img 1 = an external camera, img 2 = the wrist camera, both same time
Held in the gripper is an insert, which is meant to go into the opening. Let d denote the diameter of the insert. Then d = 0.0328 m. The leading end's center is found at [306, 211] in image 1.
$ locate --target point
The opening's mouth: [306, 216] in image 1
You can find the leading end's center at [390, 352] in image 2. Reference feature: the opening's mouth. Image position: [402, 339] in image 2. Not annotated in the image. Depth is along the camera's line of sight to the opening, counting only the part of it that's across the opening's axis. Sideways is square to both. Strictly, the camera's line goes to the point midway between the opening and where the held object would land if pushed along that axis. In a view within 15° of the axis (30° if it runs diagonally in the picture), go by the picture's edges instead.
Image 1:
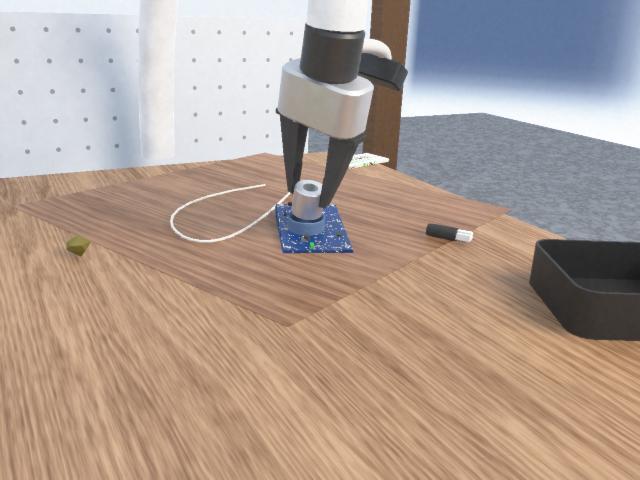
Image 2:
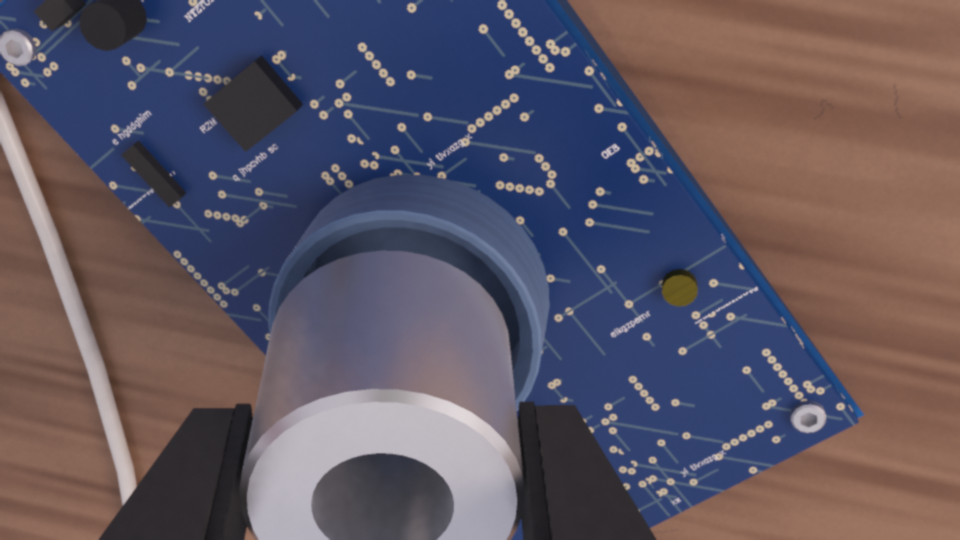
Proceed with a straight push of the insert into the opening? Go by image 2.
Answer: No. Tilt the insert's tail end 11.5 deg left, pivoting on its leading end. Move the insert 0.9 mm right and 0.6 mm to the far side. Then push it straight in.
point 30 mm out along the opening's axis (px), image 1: [307, 189]
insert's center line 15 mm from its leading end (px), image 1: [308, 199]
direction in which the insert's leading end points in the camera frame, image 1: [-0.14, 0.81, 0.57]
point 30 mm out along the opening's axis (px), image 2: [351, 466]
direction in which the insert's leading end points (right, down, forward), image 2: [-0.04, -0.54, 0.84]
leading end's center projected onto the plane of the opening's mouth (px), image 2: [398, 334]
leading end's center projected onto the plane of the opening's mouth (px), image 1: [306, 215]
